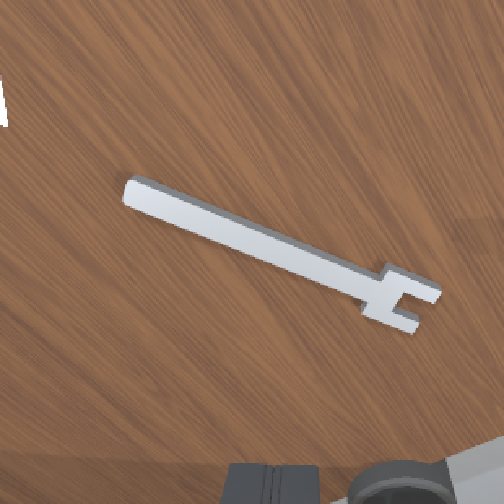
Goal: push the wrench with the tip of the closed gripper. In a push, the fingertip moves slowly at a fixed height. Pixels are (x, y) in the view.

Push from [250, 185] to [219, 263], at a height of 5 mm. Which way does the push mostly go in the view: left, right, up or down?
down

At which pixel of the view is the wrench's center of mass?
[299, 258]

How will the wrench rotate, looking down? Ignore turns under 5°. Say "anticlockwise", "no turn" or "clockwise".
anticlockwise
